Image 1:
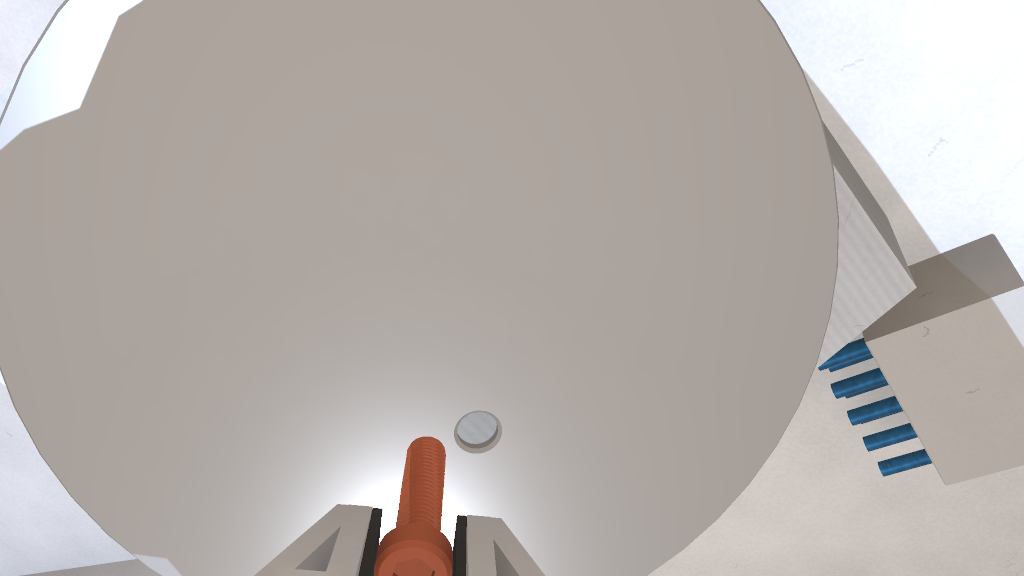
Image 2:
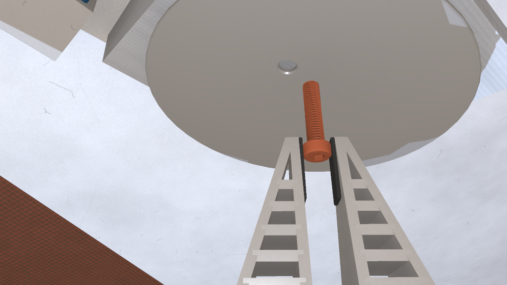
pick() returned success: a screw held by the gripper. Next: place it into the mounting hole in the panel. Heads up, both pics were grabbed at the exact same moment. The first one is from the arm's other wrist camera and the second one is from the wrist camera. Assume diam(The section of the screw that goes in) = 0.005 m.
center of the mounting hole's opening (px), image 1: x=478, y=432
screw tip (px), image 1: x=426, y=452
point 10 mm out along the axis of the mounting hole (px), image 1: x=487, y=472
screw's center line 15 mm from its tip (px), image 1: x=418, y=522
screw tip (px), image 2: x=310, y=85
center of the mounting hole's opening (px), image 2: x=287, y=67
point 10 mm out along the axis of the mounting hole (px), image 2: x=285, y=93
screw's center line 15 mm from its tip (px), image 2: x=314, y=128
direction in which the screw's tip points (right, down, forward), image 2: [0.00, -0.87, 0.50]
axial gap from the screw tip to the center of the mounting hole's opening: 6.2 mm
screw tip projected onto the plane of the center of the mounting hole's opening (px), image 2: x=311, y=69
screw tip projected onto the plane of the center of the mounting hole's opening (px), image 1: x=424, y=428

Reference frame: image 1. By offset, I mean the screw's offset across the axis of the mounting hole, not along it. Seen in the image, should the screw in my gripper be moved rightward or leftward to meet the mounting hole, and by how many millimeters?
Rightward, 7.1 mm

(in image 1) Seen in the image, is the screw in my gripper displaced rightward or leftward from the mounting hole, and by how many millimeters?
Leftward, 7.1 mm

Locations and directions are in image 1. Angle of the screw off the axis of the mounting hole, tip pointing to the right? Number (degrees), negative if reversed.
+6

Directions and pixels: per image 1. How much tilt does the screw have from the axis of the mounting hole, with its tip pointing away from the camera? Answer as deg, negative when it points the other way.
+2

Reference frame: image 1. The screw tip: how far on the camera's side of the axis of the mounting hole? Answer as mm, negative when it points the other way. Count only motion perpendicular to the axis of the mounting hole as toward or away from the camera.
+2.0
